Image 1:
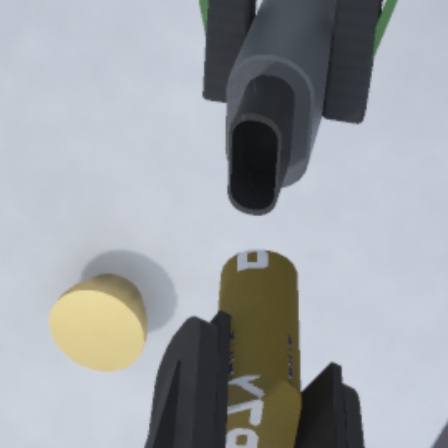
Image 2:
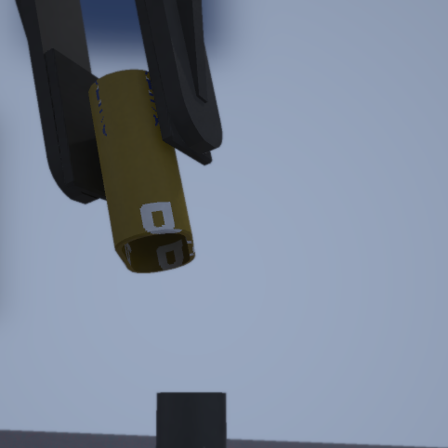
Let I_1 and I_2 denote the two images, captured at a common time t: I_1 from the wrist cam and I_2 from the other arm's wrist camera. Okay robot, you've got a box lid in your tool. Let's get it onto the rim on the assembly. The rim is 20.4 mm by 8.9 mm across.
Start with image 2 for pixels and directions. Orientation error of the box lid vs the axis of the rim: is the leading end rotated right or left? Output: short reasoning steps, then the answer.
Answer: Leading end at [158, 254]
20 mm back along its center line: [137, 146]
If it were straight, that would be at [159, 143]
The difference has a component of 21.7 px left
At about 5.75 px/mm, that's 21.7 / 5.75 = 3.8 mm
Its back end leans asin(3.8 / 20) = 11° that way, so its leading end points right
Final answer: Right

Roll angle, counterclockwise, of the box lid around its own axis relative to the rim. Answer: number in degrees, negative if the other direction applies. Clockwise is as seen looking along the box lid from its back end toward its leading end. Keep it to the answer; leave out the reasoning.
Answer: -3

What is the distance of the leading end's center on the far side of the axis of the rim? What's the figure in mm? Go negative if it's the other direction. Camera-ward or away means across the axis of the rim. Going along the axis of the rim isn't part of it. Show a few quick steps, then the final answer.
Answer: Image 2: leading end at [158, 254], rim at [191, 393]
Image 1: leading end at [255, 305], rim at [253, 166]
Let g be the gap along the axis, d the offset away from image 2's camera, and s the offset to the right in image 2
s ≈ -5.2 mm
In image 2 it looks 22.7 mm out along the axis: 1.0 g - 0.02 d = 22.7
In image 1 it looks 20.6 mm out along the axis: 0.58 g + 0.78 d + 0.22 s = 20.6
Solving: g = 22.9 mm, d = 10.8 mm
Final answer: +10.8

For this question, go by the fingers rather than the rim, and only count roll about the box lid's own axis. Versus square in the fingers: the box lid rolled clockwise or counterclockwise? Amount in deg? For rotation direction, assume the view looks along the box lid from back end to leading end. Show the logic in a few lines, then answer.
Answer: Across its leading end, its midline runs from [121, 261] to [194, 247]
Square in the fingers, that would run from [128, 265] to [189, 243]
So it's rolled about 27° counterclockwise
Final answer: 27° counterclockwise
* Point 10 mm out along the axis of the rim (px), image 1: [241, 200]
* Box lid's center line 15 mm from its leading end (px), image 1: [254, 371]
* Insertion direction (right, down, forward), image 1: [0.17, -0.71, 0.68]
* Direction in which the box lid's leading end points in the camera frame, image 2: [0.19, 0.96, -0.22]
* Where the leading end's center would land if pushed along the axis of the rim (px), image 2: [156, 395]
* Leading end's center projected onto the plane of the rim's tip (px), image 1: [281, 221]

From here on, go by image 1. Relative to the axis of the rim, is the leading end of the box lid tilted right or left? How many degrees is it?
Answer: 11° left

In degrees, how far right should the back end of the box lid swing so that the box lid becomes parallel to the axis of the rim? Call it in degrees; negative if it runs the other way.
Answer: -11
